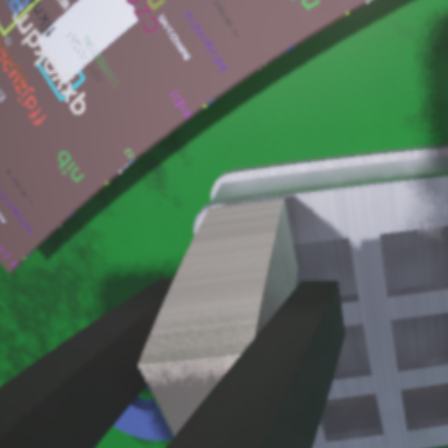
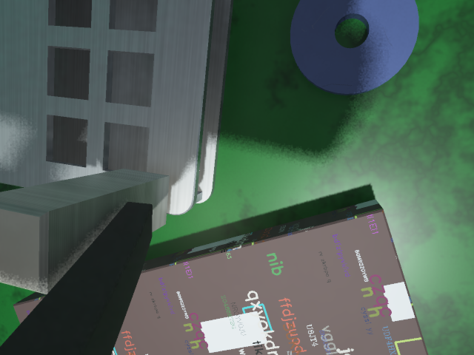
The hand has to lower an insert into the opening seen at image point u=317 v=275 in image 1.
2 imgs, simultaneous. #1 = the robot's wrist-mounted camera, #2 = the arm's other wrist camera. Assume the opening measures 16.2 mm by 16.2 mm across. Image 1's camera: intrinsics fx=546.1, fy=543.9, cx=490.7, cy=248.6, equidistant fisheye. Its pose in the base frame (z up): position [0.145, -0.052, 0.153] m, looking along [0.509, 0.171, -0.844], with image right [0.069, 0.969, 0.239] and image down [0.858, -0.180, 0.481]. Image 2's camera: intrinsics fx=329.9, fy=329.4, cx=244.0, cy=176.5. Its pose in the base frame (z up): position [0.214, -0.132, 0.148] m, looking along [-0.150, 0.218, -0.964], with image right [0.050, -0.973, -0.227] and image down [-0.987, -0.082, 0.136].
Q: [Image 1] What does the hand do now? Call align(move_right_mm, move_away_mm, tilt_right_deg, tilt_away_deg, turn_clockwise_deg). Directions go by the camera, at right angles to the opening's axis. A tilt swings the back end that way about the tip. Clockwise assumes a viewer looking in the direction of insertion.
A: align(14.5, 8.7, 0, 0, 0)
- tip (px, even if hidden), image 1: (254, 236)
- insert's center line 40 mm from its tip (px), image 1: (219, 370)
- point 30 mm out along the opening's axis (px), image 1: (313, 366)
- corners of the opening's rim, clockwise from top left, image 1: (273, 247), (349, 237), (359, 301), (288, 310)
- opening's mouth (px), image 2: (125, 149)
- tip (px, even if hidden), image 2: (146, 195)
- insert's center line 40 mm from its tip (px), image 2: (43, 233)
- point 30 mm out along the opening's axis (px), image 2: (53, 156)
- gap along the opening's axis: 4 mm
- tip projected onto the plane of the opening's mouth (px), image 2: (152, 193)
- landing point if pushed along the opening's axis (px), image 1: (256, 227)
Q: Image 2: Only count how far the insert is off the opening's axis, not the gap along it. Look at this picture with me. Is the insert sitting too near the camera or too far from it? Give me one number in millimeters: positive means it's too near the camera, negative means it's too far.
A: +6 mm
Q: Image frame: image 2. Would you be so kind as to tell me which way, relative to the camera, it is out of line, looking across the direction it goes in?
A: Toward the camera
